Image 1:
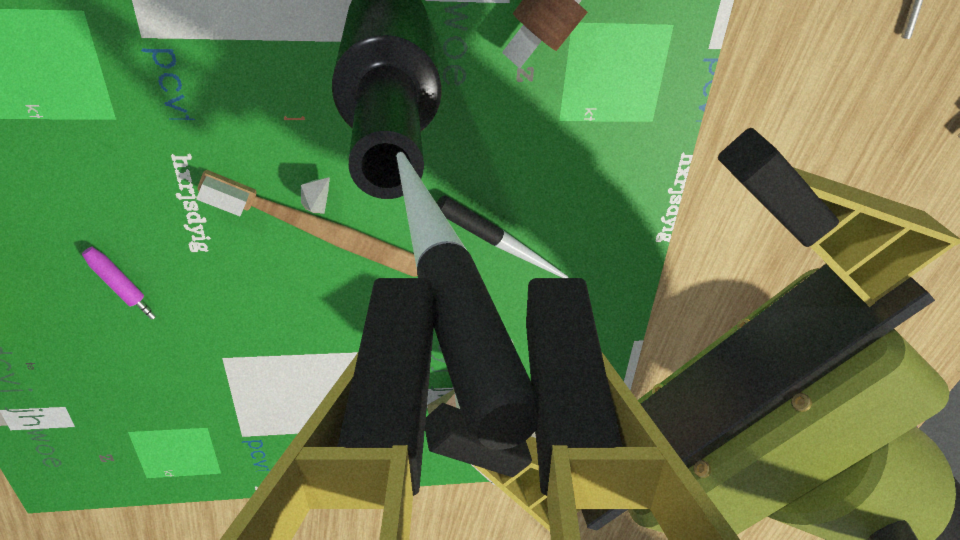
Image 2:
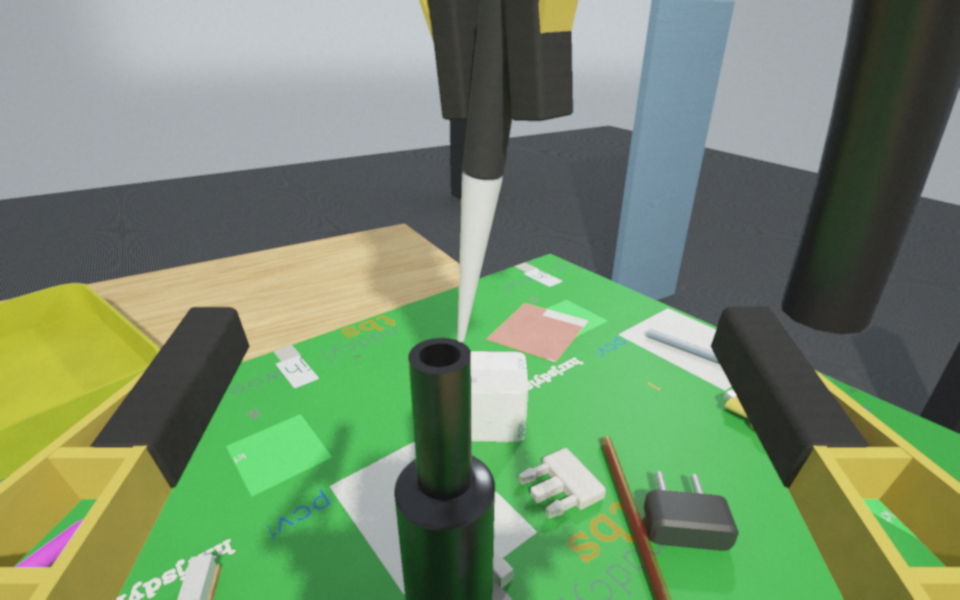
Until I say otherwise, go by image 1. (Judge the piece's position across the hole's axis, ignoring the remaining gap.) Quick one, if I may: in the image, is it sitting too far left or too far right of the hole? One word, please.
right
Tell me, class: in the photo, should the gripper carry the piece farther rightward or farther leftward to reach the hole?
It should carry it farther leftward.
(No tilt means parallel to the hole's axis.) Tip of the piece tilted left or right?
Left
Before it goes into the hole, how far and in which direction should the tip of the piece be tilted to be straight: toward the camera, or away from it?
3° toward the camera
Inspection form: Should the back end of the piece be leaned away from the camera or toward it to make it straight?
The back end should be leaned 3° away from the camera.
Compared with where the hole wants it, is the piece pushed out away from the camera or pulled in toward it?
Pulled in
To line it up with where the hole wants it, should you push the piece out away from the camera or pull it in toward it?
Push out
